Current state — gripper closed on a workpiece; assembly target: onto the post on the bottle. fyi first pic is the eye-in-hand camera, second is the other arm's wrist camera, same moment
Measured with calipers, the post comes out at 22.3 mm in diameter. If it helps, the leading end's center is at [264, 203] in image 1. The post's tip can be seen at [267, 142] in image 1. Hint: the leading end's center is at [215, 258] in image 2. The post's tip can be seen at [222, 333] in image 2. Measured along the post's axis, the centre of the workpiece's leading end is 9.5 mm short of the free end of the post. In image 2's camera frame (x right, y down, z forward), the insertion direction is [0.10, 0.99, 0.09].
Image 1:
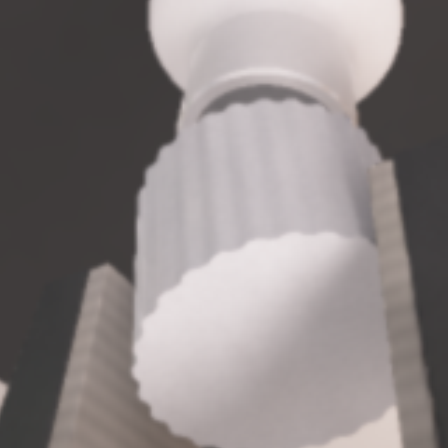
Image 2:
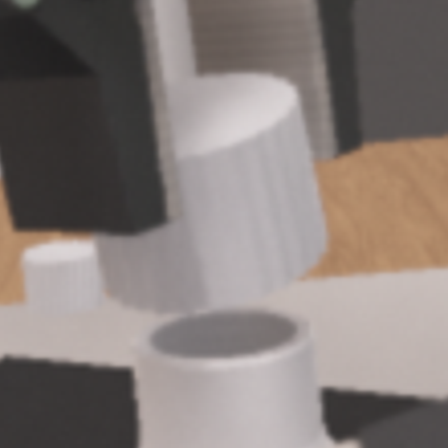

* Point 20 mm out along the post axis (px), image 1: [258, 288]
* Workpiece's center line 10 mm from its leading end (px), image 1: [277, 274]
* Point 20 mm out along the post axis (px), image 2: [207, 173]
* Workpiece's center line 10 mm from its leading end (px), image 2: [197, 183]
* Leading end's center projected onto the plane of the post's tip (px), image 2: [222, 334]
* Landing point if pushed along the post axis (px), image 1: [268, 141]
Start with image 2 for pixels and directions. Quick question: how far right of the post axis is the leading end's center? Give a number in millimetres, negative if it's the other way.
-0.1
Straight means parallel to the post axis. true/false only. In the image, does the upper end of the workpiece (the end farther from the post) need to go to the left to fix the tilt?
false
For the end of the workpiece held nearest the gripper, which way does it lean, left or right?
left
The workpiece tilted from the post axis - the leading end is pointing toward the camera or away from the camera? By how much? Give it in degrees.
10° away
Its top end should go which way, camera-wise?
Away from the camera.
